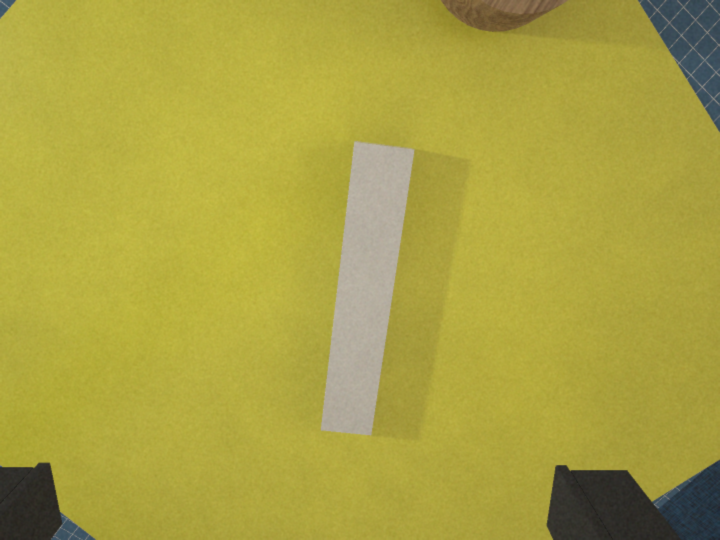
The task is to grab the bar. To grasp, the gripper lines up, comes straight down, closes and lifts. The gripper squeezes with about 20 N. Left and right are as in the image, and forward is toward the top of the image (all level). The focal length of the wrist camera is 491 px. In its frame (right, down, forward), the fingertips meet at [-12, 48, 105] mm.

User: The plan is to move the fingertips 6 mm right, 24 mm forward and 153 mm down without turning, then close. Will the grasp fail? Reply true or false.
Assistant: false
